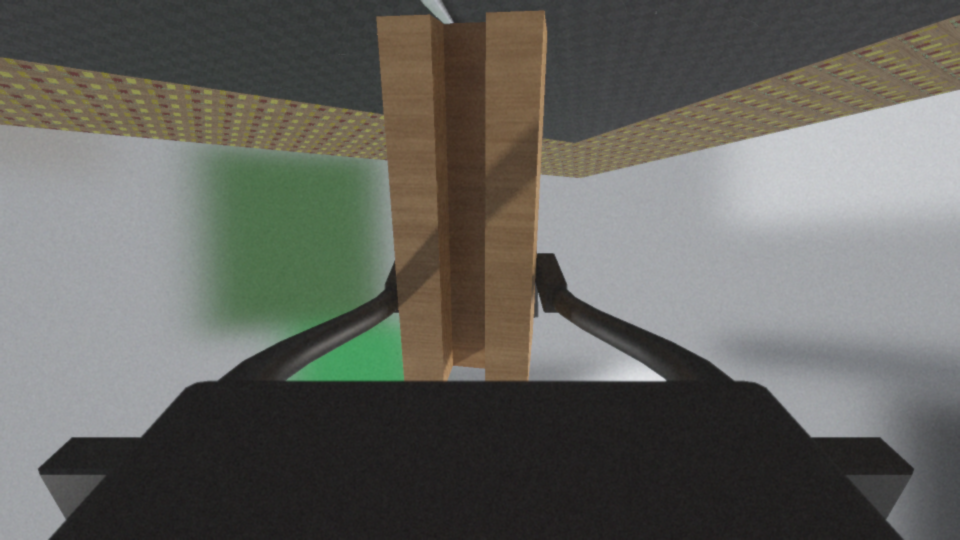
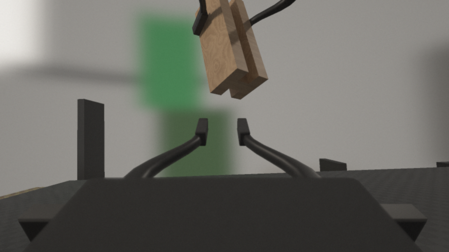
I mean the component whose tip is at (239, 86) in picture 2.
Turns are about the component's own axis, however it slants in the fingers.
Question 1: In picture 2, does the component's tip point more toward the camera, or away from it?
toward

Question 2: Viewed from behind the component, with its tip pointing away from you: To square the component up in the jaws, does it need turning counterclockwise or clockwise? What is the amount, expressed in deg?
10 deg clockwise

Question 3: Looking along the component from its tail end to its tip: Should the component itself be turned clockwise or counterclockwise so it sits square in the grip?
clockwise

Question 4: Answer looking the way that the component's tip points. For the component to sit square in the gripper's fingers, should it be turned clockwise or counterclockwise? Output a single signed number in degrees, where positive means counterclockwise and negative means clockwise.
-10
